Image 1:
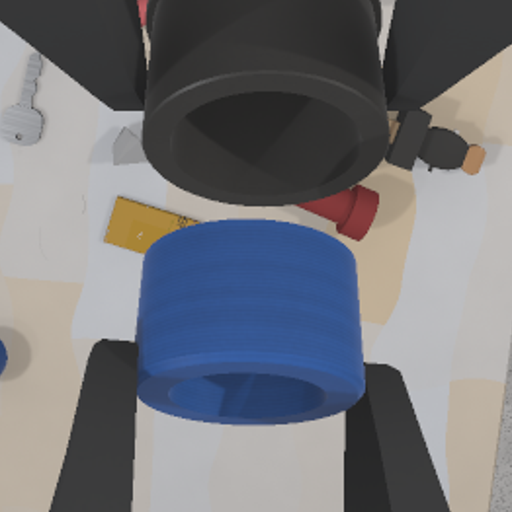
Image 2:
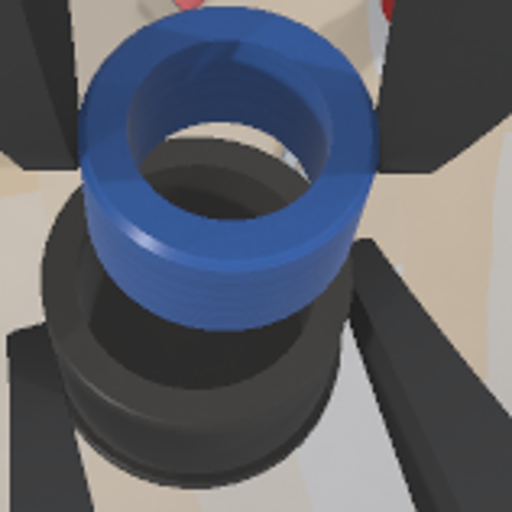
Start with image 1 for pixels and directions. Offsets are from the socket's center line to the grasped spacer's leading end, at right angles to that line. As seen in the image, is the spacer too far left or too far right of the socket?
Too far left
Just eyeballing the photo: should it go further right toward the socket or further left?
It should go further right.
